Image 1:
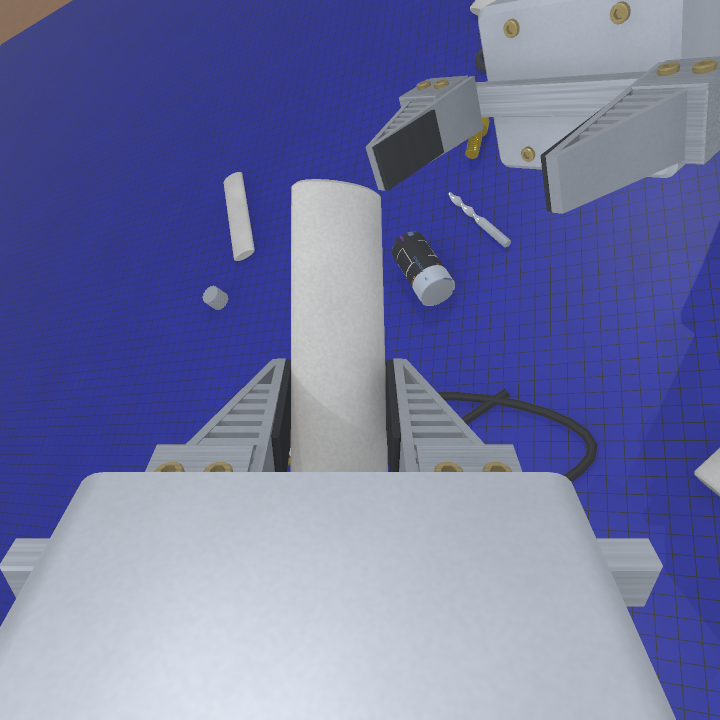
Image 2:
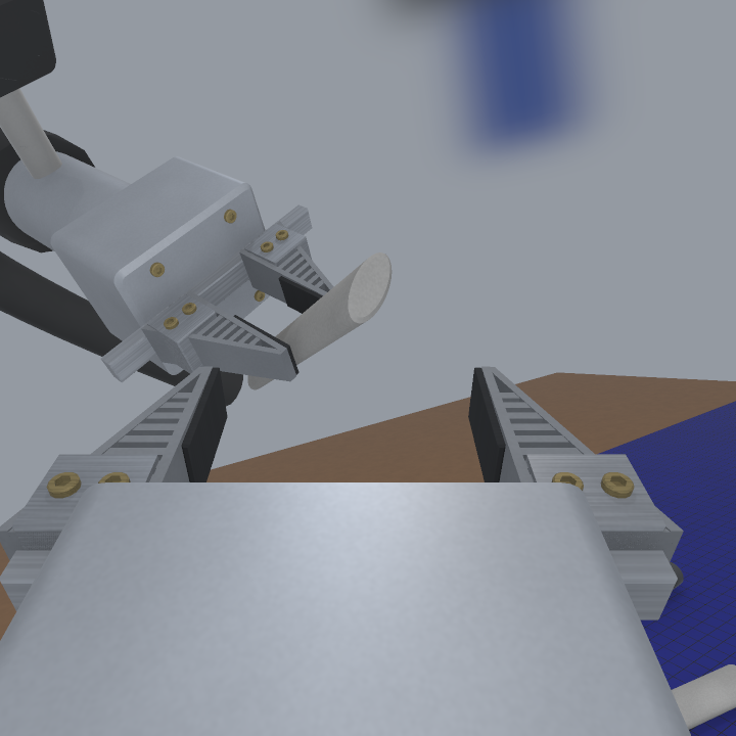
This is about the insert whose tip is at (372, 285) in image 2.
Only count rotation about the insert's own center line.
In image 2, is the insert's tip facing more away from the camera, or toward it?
toward
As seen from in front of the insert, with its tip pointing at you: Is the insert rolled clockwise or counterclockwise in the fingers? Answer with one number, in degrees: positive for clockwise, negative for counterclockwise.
-20
